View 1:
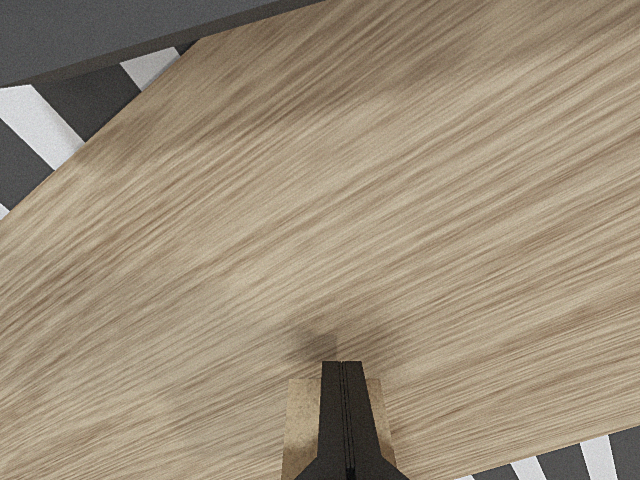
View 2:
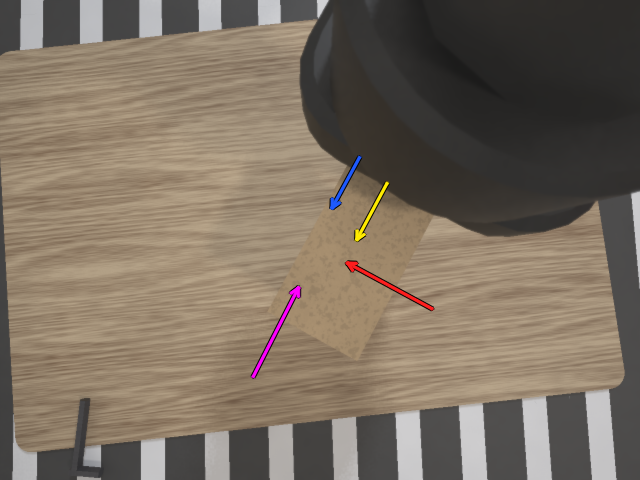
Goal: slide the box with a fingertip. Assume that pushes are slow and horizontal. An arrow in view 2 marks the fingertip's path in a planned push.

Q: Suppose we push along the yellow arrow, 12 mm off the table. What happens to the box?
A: It slides along with almost no turn.
